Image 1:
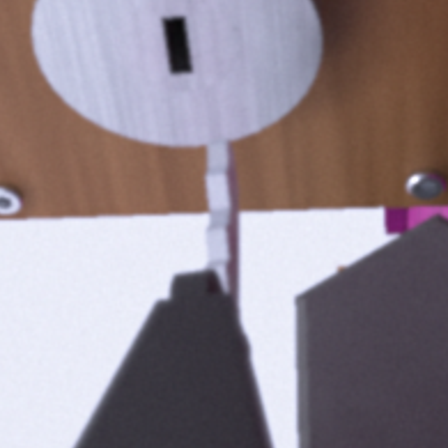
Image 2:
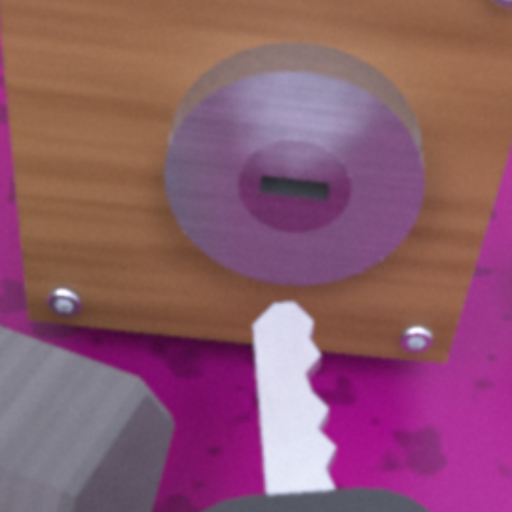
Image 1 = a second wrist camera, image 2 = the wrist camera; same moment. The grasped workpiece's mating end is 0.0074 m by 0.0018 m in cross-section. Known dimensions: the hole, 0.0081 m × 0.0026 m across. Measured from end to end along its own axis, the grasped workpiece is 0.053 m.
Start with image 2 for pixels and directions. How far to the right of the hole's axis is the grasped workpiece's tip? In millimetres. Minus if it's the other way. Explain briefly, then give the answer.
Tip at (284, 308), hole at (294, 187)
Gap along the axis ≈ 15.2 mm
Pushed straight in, it lands at (289, 222)
Its miss has a component of 3.2 px to the left
Scale that way ≈ 8.38 px/mm
Offset = 3.2 / 8.38 = 0.4 mm
Answer: -0.4
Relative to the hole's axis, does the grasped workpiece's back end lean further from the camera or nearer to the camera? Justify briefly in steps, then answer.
Tip at (284, 308)
20 mm back along its center line: (299, 450)
If it were straight, that would be at (276, 444)
The difference has a component of 6.3 px further from the camera
At about 6.33 px/mm, that's 6.3 / 6.33 = 1.0 mm
Its back end leans asin(1.0 / 20) = 3° that way, so its tip points nearer to the camera
Answer: further
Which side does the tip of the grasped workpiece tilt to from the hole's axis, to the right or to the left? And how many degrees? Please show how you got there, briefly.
Tip at (284, 308)
20 mm back along its center line: (299, 450)
If it were straight, that would be at (276, 444)
The difference has a component of 23.1 px to the right
At about 9.87 px/mm, that's 23.1 / 9.87 = 2.3 mm
Its back end leans asin(2.3 / 20) = 7° that way, so its tip points to the left
Answer: left, 7 deg
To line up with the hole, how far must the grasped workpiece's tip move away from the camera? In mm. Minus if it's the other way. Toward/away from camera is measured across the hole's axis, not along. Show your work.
Image 2: tip at (284, 308), hole at (294, 187)
Image 1: tip at (222, 147), hole at (177, 45)
Let g be the gap along the axis, d the offset away from image 2's camera, and s the offset to the right in image 2
s ≈ -0.4 mm
In image 2 it looks 13.3 mm out along the axis: 0.6 g + 0.8 d = 13.3
In image 1 it looks 9.5 mm out along the axis: 0.67 g - 0.17 d - 0.72 s = 9.5
Solving: g = 15.1 mm, d = 5.3 mm
Answer: -5.3
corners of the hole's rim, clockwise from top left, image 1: (160, 16), (185, 15), (193, 73), (169, 74)
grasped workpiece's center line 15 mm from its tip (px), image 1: (222, 252)
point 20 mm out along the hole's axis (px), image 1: (166, 185)
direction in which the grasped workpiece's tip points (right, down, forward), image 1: [-0.03, -0.67, 0.74]
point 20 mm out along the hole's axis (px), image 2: (288, 303)
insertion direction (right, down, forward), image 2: [0.01, -0.76, 0.65]
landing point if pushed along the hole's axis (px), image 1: (227, 44)
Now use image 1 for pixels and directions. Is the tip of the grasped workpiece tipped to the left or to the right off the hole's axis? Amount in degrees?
left, 1 deg
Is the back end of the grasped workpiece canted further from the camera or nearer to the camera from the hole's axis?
nearer
